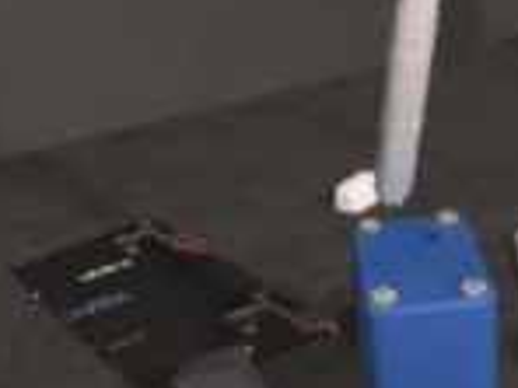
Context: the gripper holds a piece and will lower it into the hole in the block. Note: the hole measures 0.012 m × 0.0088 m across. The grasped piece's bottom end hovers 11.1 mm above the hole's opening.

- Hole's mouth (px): [416, 237]
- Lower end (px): [389, 201]
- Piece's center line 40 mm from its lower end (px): [410, 50]
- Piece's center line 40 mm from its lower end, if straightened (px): [379, 43]
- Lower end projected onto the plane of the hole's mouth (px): [392, 240]
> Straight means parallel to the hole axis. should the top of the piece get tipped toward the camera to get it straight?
no
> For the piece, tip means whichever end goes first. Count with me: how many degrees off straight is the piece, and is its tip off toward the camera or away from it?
8 degrees, away from the camera.
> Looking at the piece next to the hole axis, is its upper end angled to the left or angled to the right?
Right
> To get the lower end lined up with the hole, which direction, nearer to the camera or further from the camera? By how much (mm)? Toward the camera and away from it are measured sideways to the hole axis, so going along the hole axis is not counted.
Unclear from this view: probably between 8.0 mm nearer and 2.0 mm further. I'd look again from closer, or from another side.
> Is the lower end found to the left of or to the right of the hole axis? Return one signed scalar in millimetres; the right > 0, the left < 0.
-6.7
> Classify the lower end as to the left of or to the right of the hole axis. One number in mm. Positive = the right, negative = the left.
-6.7
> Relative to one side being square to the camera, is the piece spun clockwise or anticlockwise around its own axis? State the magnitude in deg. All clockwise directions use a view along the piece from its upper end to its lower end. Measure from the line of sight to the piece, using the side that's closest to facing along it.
Unclear from this view: probably between 7° clockwise and 36° anticlockwise. I'd look again from closer, or from another side.
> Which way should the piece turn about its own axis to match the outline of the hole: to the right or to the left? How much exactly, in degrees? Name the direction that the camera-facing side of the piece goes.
Hard to tell from this view: somewhere between 18° left and 25° right. A closer look or another angle would help.
